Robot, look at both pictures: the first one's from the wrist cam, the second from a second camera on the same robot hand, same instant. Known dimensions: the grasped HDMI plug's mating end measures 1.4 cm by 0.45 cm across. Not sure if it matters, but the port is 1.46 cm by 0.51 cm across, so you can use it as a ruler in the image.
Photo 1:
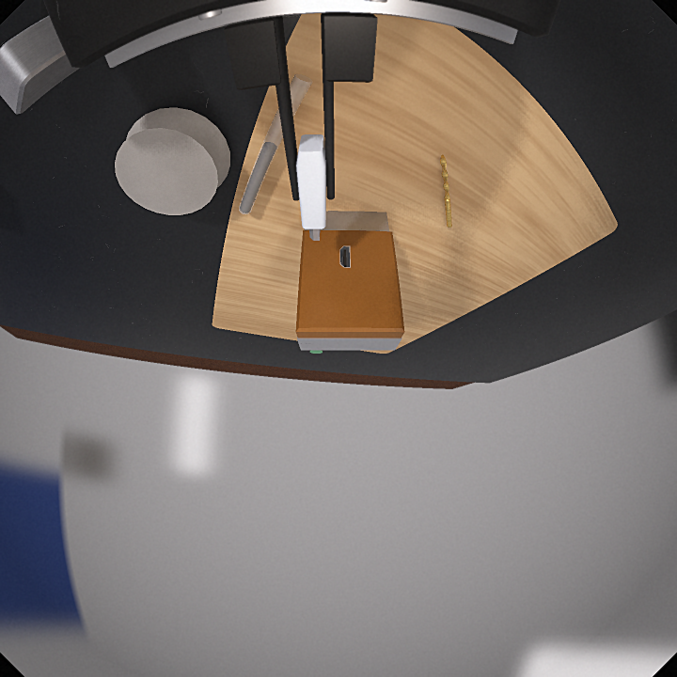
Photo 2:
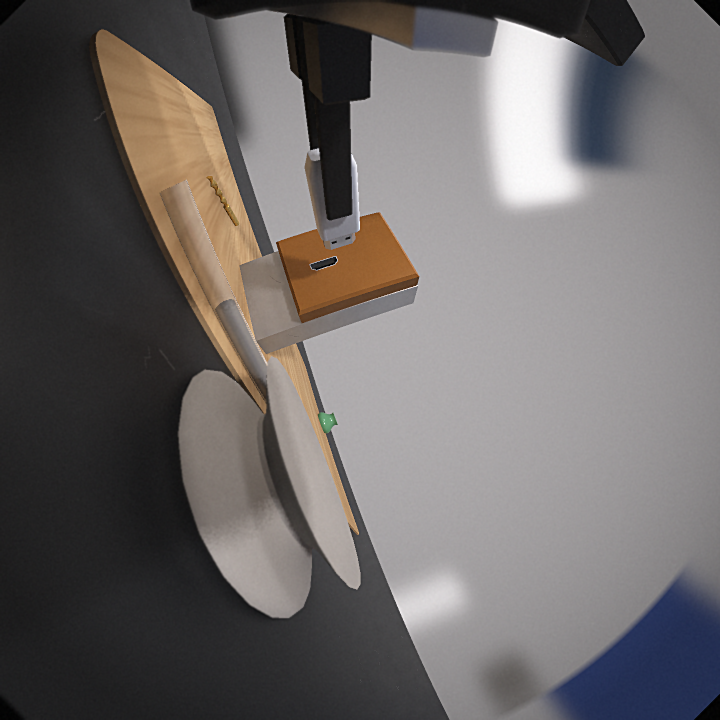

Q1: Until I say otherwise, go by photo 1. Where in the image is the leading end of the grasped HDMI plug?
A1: (315, 230)
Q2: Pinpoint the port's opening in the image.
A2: (345, 256)
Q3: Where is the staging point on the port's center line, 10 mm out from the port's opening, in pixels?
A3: (345, 245)
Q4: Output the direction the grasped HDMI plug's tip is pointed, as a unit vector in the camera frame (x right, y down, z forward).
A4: [-0.03, 0.37, 0.93]
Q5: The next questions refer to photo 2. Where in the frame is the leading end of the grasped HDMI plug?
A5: (340, 243)
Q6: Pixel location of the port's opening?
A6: (324, 263)
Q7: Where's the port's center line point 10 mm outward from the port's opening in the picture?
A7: (322, 251)
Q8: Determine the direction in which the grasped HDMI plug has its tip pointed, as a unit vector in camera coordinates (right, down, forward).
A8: [0.03, 0.36, 0.93]
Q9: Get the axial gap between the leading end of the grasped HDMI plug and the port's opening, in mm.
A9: 29 mm
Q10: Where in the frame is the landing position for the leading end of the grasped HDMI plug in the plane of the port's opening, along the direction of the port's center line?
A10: (343, 280)
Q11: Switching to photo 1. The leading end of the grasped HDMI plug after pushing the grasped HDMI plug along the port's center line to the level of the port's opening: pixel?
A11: (318, 265)
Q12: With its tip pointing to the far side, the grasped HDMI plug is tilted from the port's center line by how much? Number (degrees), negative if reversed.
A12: -1
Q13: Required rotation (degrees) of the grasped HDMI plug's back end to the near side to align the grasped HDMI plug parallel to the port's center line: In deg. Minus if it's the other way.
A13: 1
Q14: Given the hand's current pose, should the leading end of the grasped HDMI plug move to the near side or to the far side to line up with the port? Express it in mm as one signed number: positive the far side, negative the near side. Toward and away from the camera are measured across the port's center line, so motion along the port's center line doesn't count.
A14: 6
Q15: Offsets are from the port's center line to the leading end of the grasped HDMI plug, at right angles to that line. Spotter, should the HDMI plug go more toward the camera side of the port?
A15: No
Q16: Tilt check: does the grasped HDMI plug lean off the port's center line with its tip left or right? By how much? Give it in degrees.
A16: Left, 1°
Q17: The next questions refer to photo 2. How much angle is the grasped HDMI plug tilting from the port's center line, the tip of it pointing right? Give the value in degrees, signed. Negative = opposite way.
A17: 1
